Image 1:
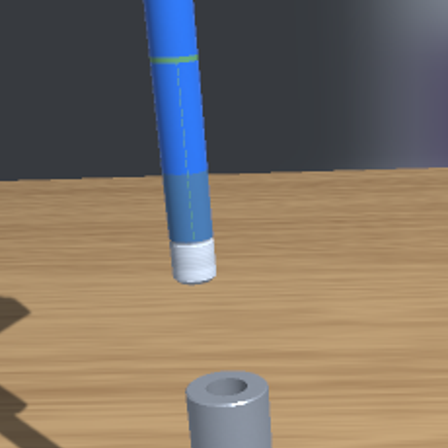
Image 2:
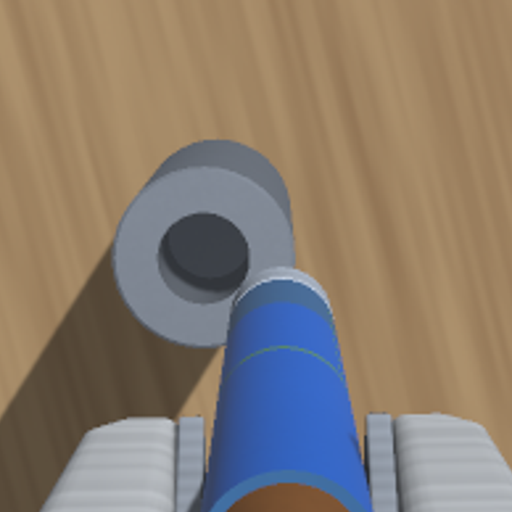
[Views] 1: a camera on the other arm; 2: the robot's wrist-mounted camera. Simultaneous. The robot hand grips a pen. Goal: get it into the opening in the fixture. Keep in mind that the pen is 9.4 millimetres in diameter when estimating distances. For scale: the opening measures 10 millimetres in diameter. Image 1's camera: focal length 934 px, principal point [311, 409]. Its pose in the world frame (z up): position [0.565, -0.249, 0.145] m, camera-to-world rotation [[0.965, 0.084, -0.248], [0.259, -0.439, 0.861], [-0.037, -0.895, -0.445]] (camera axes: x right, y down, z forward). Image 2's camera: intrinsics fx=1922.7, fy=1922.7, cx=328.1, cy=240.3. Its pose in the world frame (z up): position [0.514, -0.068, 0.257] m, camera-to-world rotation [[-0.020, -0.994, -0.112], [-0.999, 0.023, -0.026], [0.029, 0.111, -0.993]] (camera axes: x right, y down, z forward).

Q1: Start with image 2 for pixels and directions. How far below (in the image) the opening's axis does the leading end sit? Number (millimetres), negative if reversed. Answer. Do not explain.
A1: 1.8
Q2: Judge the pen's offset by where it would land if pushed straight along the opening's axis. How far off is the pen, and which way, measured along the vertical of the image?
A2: 1.8 mm toward the bottom
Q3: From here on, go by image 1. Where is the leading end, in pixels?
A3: [195, 279]
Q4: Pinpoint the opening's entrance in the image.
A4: [226, 386]
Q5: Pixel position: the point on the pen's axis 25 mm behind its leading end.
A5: [184, 163]
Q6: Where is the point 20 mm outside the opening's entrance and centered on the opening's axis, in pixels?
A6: [220, 307]
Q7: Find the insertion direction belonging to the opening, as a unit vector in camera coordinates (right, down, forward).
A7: [0.04, 0.89, 0.44]
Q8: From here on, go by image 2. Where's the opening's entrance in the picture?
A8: [203, 258]
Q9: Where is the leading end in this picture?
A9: [281, 315]
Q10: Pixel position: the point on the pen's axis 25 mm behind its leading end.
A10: [282, 362]
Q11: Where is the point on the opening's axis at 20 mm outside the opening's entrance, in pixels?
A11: [196, 283]
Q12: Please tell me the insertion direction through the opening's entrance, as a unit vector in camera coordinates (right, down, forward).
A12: [-0.03, -0.11, 0.99]
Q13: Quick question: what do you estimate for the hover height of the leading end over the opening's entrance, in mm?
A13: 29.5 mm
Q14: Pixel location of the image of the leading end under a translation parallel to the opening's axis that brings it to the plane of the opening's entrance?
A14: [279, 274]
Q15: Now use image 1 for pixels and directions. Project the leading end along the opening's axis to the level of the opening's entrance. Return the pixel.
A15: [206, 400]
